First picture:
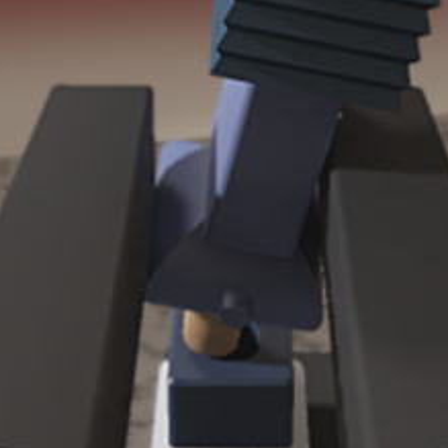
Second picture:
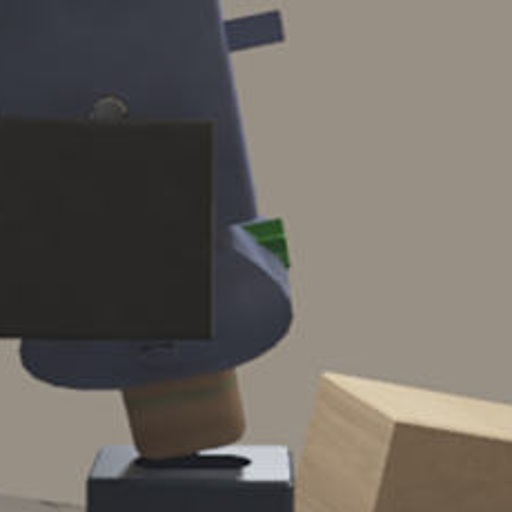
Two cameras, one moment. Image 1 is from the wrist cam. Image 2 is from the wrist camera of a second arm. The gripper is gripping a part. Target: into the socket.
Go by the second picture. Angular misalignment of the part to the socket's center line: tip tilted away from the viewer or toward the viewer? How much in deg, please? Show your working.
If it were straight, the part would be seen about 78° from end-on
It's seen about 66° from end-on
Its back end leans 78 - 66 = 12° toward the viewer, so its tip points away from the viewer
So: 12° away

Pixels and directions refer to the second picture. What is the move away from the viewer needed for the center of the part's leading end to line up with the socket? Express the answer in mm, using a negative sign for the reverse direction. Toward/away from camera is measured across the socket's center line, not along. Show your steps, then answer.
The second picture: tip at (191, 439), socket at (192, 461)
The first picture: tip at (210, 323), socket at (231, 333)
Let g be the gap along the axis, d the offset away from the second picture's camera, and s the offset to the right in the second picture
s ≈ -0.1 mm
In the second picture it looks 1.6 mm out along the axis: 0.97 g + 0.23 d = 1.6
In the first picture it looks -2.0 mm across the axis (right is positive): -1.0 d - 0.03 s = -2.0
Solving: g = 1.2 mm, d = 2.0 mm
So: -2.0

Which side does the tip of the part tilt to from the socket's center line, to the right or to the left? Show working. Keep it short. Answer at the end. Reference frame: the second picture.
Tip at (191, 439)
30 mm back along its center line: (100, 36)
If it were straight, that would be at (192, 20)
The difference has a component of 89.0 px to the left
At about 14.67 px/mm, that's 89.0 / 14.67 = 6.1 mm
Its back end leans asin(6.1 / 30) = 12° that way, so its tip points to the right
So: Right

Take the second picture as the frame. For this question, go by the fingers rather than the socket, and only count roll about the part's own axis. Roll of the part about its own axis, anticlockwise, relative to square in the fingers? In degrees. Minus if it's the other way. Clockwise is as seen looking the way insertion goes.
-1
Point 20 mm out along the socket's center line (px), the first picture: (231, 142)
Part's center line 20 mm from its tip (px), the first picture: (258, 160)
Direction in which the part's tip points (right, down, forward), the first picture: [-0.23, 0.81, 0.54]
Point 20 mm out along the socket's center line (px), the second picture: (193, 186)
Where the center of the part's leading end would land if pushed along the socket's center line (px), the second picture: (191, 455)
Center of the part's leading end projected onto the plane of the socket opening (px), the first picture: (210, 334)
